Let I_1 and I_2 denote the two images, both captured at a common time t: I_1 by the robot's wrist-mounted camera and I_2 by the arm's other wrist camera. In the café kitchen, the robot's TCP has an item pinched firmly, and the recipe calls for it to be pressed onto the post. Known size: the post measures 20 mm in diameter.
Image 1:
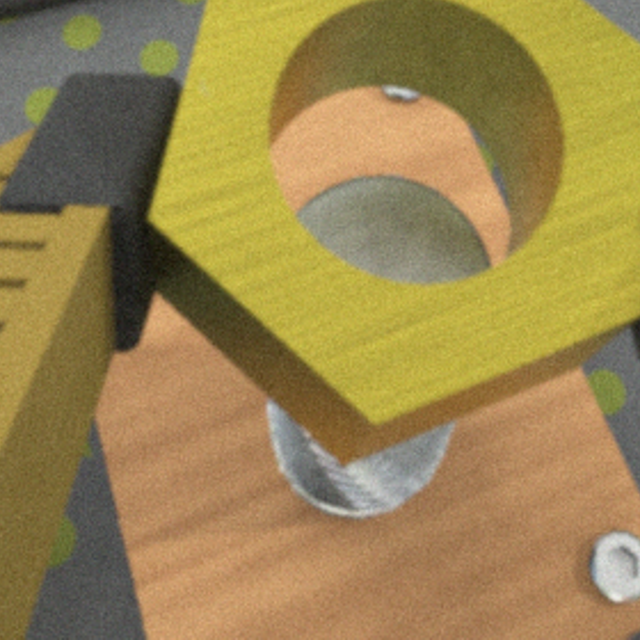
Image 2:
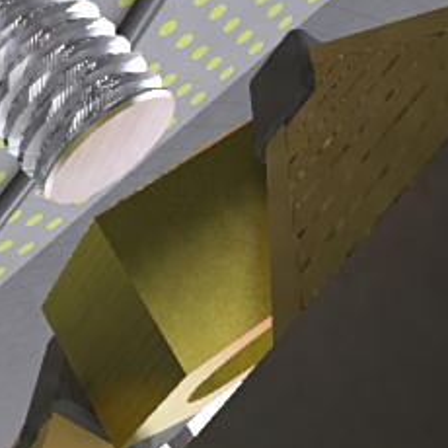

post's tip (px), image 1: [382, 280]
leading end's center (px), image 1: [383, 208]
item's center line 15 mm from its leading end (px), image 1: [413, 140]
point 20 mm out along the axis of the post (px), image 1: [399, 179]
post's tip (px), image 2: [114, 150]
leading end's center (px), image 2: [181, 213]
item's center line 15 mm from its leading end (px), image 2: [255, 327]
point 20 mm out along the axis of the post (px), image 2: [223, 283]
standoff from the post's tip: 10.8 mm
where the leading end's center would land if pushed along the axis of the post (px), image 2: [125, 146]
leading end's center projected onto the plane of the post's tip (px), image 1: [375, 260]
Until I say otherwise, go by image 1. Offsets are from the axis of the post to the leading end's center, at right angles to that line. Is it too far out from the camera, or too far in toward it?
Too far out from the camera, 1.6 mm.
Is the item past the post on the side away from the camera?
Yes
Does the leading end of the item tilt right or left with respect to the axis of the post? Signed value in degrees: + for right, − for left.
-5
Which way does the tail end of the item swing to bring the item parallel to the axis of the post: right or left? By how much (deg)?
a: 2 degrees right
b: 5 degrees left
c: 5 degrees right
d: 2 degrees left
b
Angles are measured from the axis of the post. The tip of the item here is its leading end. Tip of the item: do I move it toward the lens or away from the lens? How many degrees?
Toward the lens, 4°
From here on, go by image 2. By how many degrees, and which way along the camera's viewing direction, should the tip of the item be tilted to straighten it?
2° toward the camera
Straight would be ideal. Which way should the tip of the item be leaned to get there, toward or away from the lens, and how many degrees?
Toward the lens, 2°
